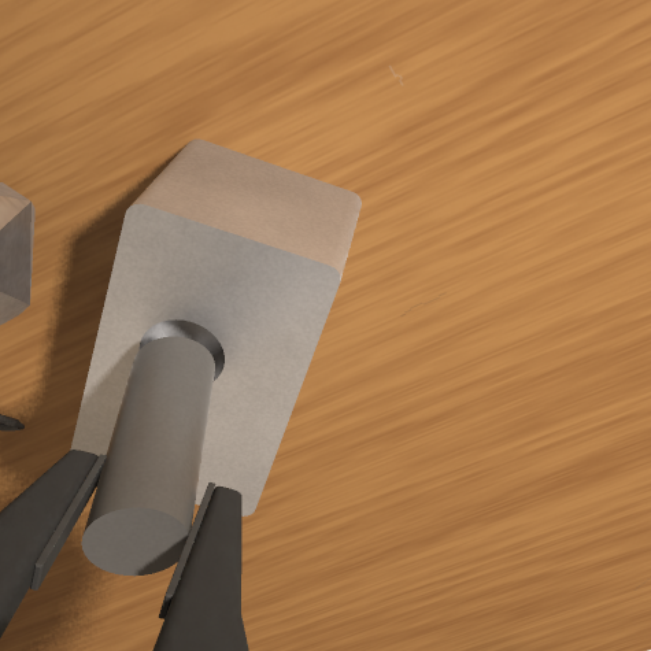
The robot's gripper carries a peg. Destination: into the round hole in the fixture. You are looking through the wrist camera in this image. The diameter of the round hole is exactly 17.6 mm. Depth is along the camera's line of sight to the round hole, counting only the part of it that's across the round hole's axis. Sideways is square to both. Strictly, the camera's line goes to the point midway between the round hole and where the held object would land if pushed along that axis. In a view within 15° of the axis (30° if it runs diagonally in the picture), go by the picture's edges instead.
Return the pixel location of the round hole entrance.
(182, 355)

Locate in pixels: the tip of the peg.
(174, 367)

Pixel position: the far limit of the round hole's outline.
(166, 384)

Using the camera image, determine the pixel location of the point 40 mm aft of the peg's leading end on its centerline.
(138, 533)

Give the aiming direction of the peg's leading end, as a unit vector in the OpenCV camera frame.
[-0.18, -0.48, 0.86]

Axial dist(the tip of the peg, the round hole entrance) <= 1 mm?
no

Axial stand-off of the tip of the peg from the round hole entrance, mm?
4.6 mm

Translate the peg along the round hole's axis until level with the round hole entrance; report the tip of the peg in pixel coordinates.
(181, 354)

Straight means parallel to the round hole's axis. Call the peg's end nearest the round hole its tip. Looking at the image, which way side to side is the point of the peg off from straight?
Left

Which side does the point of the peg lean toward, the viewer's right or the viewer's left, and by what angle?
The viewer's left, 11°

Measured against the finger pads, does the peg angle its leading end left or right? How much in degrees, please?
left, 11°
